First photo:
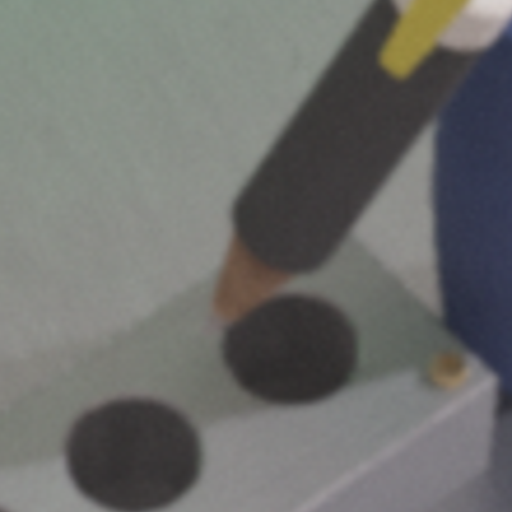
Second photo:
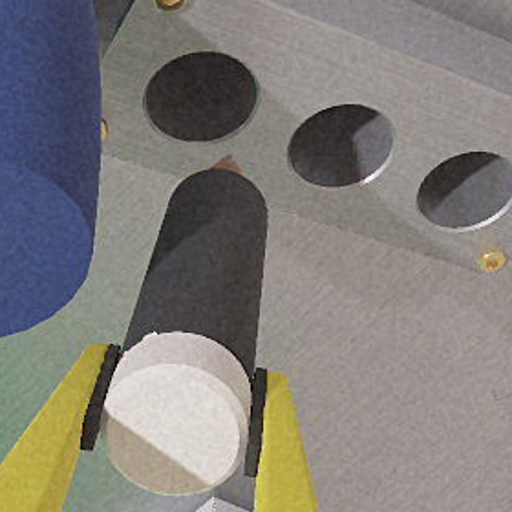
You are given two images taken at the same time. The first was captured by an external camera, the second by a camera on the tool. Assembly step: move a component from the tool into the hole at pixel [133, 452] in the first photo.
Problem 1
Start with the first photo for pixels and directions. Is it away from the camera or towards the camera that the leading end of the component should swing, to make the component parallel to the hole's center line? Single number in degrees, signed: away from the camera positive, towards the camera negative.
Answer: +2
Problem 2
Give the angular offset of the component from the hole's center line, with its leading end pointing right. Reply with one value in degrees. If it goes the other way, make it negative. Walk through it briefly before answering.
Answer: Leading end at (207, 332)
50 mm back along its center line: (337, 150)
If it were straight, that would be at (207, 146)
The difference has a component of 131.4 px right
At about 6.62 px/mm, that's 131.4 / 6.62 = 19.8 mm
Its tail end leans asin(19.8 / 50) = 23° that way, so its leading end points left
Answer: -23
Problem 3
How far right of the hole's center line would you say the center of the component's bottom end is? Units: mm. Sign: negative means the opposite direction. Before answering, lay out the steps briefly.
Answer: Leading end at (207, 332), hole at (133, 452)
Gap along the axis ≈ 3.1 mm
Pushed straight in, it lands at (207, 343)
Its miss has a component of 76.8 px right
Scale that way ≈ 6.25 px/mm
Offset = 76.8 / 6.25 = 12.3 mm
Answer: +12.3
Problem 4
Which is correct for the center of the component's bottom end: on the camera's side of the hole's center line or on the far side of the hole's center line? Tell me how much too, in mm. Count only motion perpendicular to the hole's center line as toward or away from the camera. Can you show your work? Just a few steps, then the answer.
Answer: The first photo: leading end at (207, 332), hole at (133, 452)
The second photo: leading end at (229, 159), hole at (341, 148)
Let g be the gap along the axis, d the offset away from the first photo's camera, and s the offset to the right in the first photo
s ≈ 12.3 mm
In the first photo it looks 18.7 mm out along the axis: 0.53 g + 0.85 d - 0.02 s = 18.7
In the second photo it looks -21.6 mm across the axis (right is positive): -0.99 d - 0.12 s = -21.6
Solving: g = 3.1 mm, d = 20.3 mm
Answer: far side, 20.3 mm
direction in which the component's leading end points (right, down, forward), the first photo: [-0.37, 0.64, 0.67]
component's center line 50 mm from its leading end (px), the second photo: (207, 267)
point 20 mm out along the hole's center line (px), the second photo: (365, 215)
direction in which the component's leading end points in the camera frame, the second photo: [0.06, -0.25, 0.97]
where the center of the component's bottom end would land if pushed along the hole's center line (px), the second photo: (227, 149)
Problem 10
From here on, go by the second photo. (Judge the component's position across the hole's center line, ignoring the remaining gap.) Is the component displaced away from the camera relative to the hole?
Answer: No
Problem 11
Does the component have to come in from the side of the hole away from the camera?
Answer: No
